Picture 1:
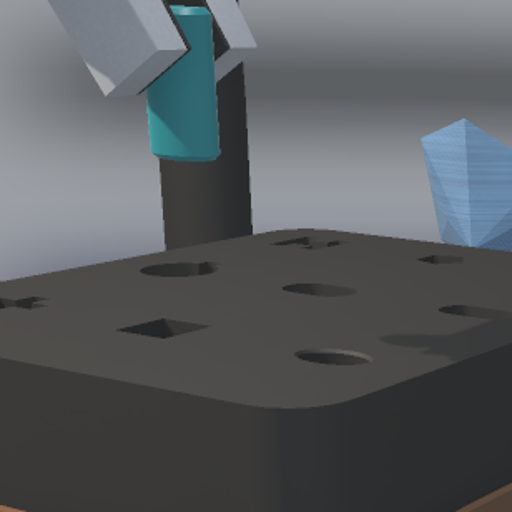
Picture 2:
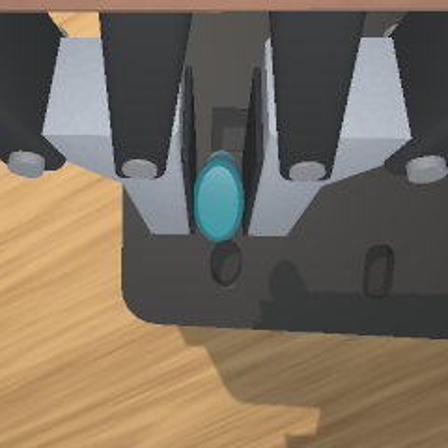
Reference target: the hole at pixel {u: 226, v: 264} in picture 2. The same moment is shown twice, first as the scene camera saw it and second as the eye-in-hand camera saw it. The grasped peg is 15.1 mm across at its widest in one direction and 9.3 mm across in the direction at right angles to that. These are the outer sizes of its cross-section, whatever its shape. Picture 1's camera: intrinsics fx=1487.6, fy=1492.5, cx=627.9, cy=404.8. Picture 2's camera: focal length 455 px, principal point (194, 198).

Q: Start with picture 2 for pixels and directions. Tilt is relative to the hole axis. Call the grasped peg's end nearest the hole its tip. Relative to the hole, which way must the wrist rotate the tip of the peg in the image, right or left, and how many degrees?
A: Left, 2 degrees
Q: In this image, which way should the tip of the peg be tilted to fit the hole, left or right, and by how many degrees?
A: Left, 2 degrees
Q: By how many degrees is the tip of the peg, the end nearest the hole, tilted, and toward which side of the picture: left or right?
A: 2° to the right
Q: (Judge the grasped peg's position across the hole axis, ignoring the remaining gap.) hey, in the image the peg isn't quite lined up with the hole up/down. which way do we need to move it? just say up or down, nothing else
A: down
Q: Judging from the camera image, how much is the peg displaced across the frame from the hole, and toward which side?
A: 2.5 mm toward the left
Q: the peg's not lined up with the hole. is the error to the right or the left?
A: to the left
